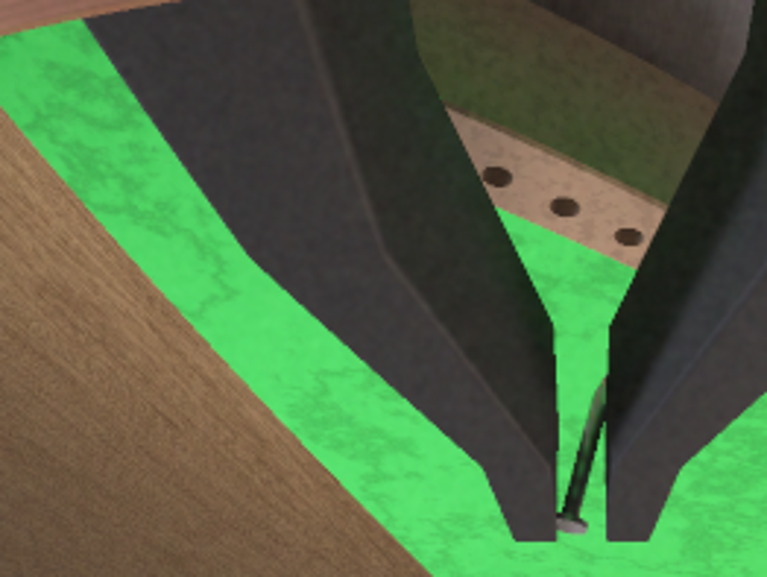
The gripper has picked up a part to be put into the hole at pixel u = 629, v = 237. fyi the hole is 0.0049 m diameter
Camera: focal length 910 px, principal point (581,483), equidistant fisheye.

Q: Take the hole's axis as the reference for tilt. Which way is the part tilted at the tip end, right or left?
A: Right
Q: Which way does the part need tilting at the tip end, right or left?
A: Left
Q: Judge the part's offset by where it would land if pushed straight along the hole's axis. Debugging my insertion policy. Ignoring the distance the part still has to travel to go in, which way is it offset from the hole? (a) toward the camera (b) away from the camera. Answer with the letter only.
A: b
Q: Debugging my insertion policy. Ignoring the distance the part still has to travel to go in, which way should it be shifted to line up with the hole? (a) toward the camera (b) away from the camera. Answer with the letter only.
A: a
